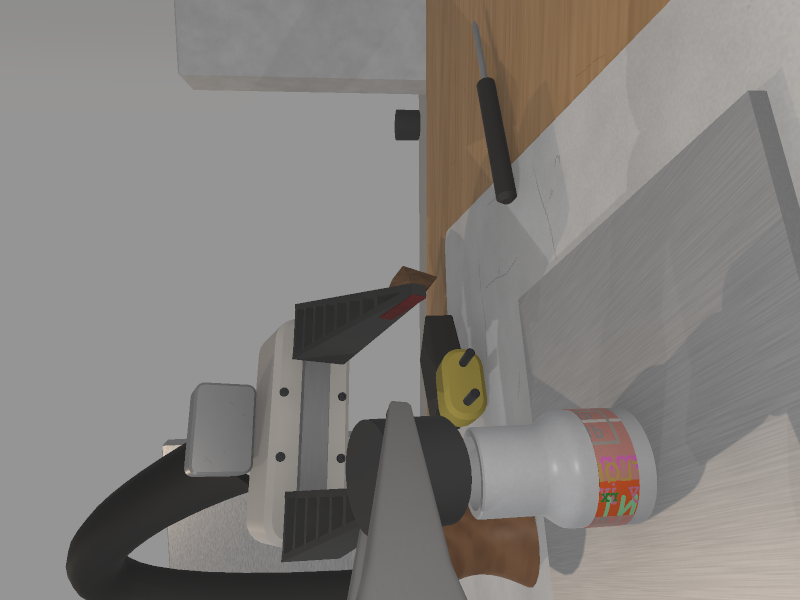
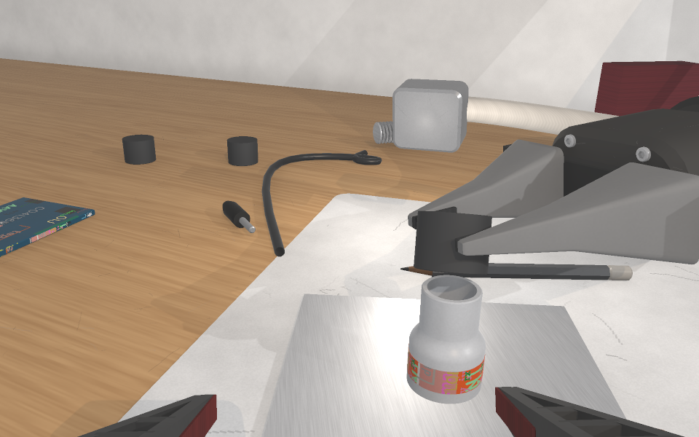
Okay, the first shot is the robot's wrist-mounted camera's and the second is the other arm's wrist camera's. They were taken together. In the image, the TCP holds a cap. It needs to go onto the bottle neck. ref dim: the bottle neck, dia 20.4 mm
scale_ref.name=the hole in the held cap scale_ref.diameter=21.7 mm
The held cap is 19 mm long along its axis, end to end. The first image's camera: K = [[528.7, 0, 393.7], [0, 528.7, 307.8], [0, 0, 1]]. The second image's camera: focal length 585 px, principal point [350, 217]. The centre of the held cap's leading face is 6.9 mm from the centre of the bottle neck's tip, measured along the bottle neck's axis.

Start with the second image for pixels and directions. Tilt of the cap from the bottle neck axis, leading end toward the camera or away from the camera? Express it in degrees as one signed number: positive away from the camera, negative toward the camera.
-22
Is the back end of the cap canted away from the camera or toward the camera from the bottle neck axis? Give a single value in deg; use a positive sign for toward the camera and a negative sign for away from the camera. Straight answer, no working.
-22
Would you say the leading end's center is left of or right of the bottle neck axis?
Left
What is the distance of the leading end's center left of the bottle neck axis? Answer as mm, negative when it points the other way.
1.1
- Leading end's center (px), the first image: [441, 468]
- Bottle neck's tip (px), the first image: [471, 472]
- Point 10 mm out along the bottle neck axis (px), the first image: [428, 474]
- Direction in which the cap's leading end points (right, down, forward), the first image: [0.89, 0.04, 0.46]
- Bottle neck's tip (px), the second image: [451, 288]
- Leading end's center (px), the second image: [450, 270]
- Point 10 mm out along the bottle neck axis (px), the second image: [454, 261]
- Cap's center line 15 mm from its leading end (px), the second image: [453, 225]
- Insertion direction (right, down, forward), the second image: [-0.02, 0.93, 0.36]
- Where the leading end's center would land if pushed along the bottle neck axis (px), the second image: [448, 288]
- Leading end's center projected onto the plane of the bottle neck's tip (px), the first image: [470, 467]
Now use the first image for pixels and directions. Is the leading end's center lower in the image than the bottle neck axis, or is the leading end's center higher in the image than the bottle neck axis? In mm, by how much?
Higher, 1.2 mm
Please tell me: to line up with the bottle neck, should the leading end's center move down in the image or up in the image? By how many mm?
Down, 1.2 mm
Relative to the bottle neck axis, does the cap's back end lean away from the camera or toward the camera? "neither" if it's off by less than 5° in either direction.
Toward
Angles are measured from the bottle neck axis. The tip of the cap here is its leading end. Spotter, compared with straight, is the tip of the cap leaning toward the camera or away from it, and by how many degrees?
Away from the camera, 22°
